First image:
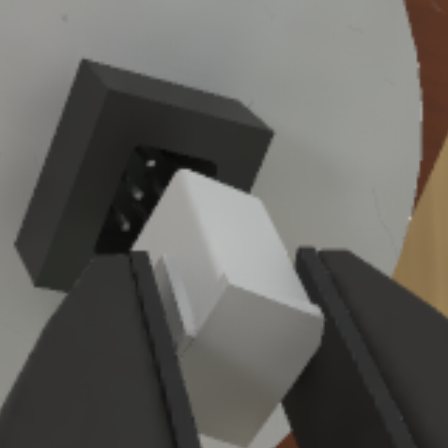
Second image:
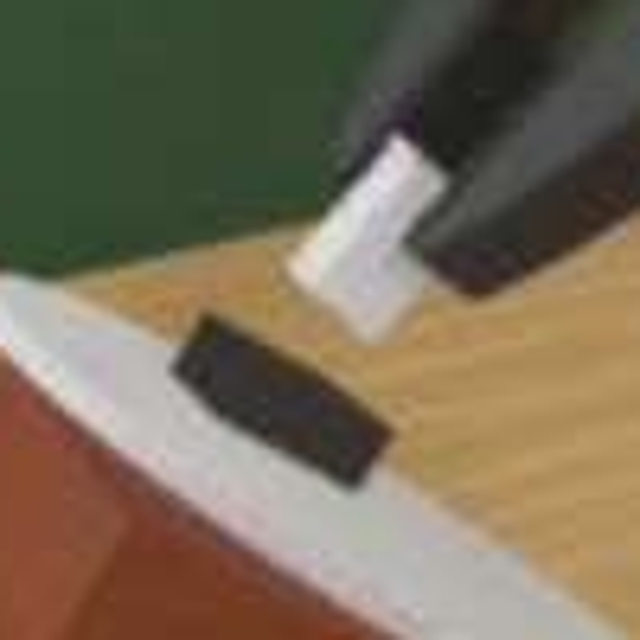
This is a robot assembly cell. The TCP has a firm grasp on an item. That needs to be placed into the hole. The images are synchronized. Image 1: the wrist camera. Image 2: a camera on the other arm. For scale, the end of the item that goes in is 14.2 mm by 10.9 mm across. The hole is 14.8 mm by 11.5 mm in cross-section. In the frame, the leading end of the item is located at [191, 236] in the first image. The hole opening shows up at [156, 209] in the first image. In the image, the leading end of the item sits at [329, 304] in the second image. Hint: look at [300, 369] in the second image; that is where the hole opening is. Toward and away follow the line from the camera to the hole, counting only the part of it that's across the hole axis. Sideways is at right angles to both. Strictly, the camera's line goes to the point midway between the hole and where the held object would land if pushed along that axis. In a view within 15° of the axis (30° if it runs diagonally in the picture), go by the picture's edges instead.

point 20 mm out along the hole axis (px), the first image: [220, 293]
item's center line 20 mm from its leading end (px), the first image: [228, 341]
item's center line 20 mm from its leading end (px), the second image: [422, 200]
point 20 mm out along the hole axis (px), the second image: [374, 251]
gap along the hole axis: 10.2 mm
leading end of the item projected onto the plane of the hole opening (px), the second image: [292, 364]
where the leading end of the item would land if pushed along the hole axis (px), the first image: [160, 196]
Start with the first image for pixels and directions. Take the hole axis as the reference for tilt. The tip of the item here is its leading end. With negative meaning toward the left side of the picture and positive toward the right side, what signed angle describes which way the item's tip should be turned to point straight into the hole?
-10°
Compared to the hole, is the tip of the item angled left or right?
Right.
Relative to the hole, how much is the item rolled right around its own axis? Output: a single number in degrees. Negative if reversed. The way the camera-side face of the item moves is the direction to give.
6
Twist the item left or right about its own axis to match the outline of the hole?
left
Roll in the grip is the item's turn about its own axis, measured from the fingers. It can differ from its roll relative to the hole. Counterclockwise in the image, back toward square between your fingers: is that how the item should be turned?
Yes
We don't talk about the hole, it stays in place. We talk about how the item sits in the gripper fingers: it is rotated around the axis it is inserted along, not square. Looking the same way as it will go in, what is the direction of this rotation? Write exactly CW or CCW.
CW
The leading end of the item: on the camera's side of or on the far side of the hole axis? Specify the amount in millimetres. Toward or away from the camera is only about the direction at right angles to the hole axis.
camera's side, 1.1 mm
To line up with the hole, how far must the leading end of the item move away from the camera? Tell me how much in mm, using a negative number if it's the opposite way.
1.1
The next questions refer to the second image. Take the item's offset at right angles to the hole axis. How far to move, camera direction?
1.0 mm away from the camera.
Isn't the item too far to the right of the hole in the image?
No
